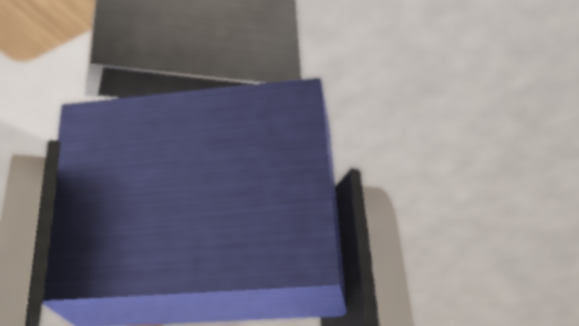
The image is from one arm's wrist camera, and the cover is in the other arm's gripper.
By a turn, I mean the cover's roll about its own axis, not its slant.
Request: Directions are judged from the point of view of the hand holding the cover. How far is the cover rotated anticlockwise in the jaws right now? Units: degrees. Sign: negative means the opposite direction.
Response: +24
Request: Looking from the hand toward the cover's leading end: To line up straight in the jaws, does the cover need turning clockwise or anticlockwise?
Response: Clockwise
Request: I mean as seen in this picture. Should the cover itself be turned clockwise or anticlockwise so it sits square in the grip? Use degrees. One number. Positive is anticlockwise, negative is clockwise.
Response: -24
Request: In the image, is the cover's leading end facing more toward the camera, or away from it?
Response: Away
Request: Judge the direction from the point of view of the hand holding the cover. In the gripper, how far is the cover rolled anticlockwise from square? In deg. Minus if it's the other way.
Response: +24
